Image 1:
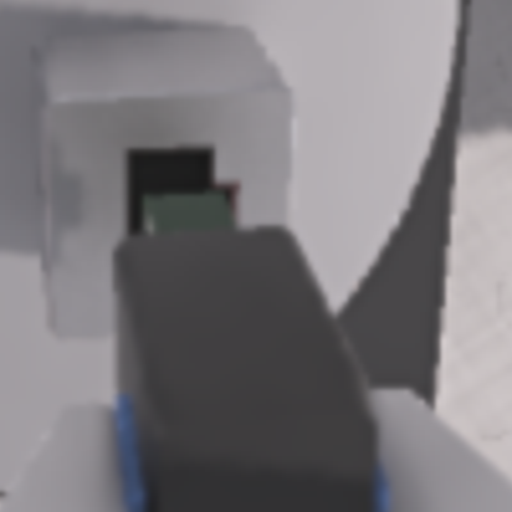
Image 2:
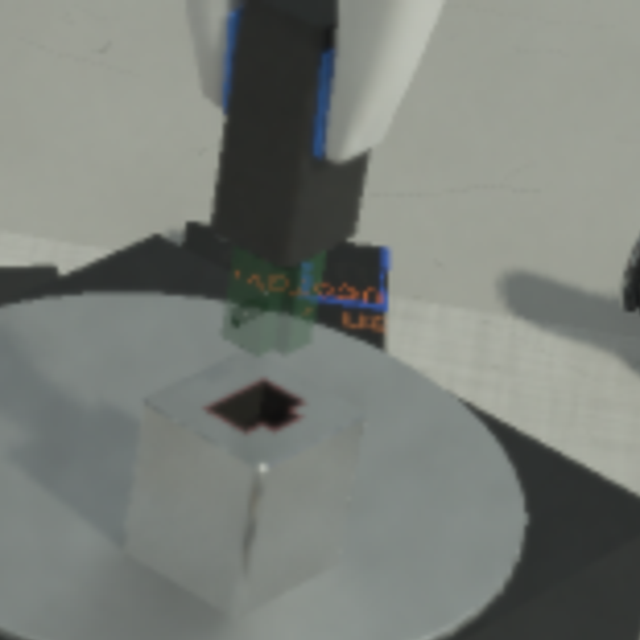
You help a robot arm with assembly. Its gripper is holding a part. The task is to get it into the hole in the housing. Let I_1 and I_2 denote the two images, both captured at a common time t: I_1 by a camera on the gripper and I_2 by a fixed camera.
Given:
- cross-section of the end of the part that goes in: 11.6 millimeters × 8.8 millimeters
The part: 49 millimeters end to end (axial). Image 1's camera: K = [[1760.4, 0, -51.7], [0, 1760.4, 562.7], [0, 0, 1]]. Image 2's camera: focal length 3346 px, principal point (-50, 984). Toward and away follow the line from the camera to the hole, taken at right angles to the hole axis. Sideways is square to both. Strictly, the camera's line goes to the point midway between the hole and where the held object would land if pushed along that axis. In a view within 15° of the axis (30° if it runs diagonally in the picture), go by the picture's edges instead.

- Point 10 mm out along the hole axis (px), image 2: (265, 342)
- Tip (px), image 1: (184, 260)

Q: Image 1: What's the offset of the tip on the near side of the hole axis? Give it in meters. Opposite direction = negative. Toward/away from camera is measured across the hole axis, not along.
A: 0.000

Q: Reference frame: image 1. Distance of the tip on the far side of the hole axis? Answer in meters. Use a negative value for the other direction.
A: 0.000
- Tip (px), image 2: (267, 334)
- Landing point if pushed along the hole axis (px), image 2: (255, 406)
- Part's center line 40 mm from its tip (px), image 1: (247, 465)
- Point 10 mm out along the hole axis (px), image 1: (181, 254)
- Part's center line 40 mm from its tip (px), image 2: (309, 58)
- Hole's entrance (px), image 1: (169, 218)
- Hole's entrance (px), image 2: (255, 405)
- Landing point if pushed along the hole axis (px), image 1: (170, 219)
